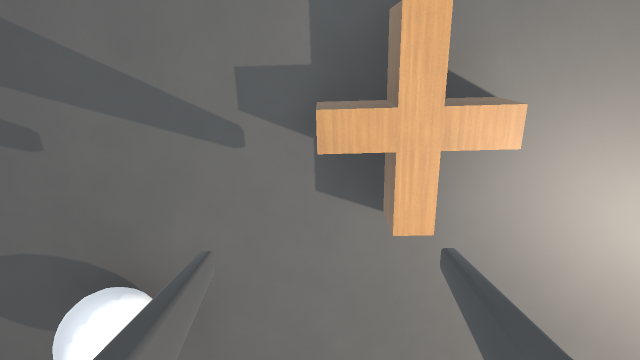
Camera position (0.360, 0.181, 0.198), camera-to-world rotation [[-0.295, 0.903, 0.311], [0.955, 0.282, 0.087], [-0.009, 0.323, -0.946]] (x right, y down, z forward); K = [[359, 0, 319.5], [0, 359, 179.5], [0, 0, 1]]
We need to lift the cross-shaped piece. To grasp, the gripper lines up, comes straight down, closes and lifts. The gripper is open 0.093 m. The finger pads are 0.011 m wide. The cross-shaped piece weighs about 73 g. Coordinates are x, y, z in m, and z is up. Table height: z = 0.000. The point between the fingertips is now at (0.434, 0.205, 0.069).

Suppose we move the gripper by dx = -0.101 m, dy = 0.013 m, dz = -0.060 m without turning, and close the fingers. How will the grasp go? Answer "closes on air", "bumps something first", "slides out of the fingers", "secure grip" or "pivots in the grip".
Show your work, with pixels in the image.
Open fingertips: (317, 29) and (510, 25)
Their height above the table: 0.009 m
Way in: clear.
The fingers overlap it by 0.022 m from their tips.
Width at the pads: 0.020 m
Once gripped, the pads press on it head-on.
Weight: about 73 g
Center of mass: (412, 123), 0.046 m horizontally from the middle of where it's gripped
The pads can hold that.
Answer: secure grip

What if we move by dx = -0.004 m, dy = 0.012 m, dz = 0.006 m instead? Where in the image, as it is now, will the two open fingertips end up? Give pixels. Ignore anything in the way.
(240, 268) and (477, 265)

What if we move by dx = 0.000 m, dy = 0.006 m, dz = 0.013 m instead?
(219, 282) and (465, 279)

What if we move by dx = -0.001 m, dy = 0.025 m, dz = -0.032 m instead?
(281, 237) and (467, 234)

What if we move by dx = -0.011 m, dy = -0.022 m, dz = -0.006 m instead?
(170, 217) and (396, 214)

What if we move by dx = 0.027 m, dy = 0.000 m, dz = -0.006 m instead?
(206, 303) and (412, 301)

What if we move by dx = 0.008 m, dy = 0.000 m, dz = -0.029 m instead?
(227, 242) and (415, 239)

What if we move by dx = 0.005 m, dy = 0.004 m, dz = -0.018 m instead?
(231, 250) and (432, 247)
